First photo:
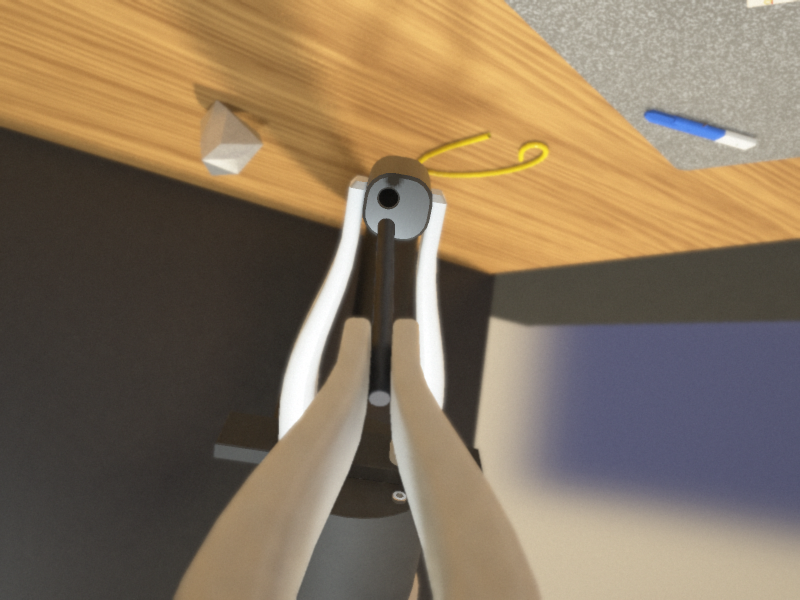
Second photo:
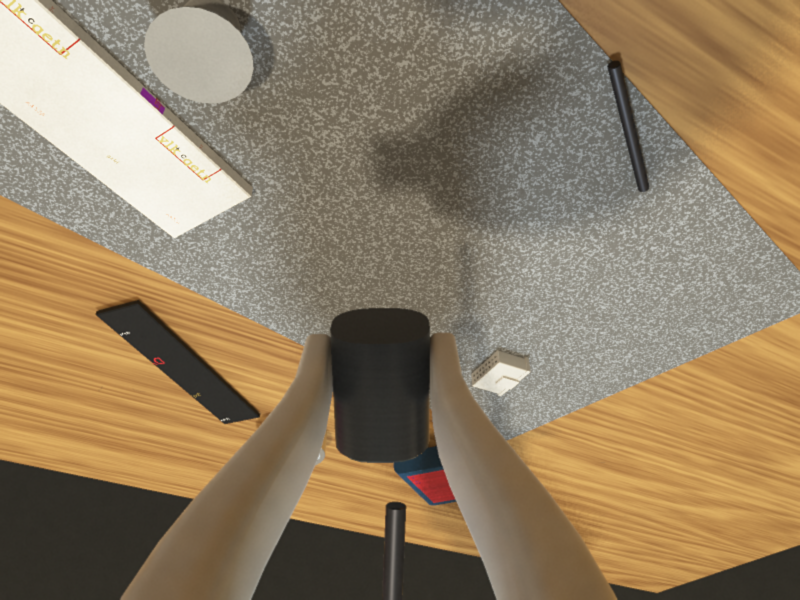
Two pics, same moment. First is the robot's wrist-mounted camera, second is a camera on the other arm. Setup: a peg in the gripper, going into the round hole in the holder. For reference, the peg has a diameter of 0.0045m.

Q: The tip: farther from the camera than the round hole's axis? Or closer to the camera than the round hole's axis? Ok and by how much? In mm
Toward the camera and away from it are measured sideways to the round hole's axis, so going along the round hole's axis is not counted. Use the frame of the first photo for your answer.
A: 3.0 mm farther

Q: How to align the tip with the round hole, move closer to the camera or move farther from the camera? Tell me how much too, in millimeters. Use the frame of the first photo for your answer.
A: 3.0 mm closer

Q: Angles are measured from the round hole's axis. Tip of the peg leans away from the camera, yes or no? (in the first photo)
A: No

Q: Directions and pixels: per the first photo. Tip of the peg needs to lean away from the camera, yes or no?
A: Yes

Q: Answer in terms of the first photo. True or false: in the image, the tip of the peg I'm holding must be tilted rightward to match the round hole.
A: True

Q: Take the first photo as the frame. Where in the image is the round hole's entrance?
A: x=388, y=198

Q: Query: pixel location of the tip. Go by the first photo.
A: x=386, y=225

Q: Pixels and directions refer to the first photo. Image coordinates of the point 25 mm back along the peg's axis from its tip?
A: x=384, y=283

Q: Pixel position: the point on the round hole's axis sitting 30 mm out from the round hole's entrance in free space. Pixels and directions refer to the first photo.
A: x=385, y=230

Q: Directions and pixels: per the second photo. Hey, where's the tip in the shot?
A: x=396, y=504

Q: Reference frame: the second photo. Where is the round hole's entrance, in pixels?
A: x=396, y=433

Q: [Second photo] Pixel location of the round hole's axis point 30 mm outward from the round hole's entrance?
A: x=398, y=550

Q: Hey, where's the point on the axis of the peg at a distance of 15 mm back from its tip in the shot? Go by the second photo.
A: x=393, y=572

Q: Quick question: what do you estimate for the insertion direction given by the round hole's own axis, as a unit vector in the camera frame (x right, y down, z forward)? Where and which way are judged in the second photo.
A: [-0.01, -0.94, -0.33]

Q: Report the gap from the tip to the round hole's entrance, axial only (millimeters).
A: 15.7

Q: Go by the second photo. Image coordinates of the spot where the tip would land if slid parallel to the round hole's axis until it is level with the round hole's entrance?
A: x=395, y=440

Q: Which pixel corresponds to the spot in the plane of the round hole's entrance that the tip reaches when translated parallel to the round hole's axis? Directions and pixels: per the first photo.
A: x=387, y=208

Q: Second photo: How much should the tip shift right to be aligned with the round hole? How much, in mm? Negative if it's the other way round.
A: 0.4
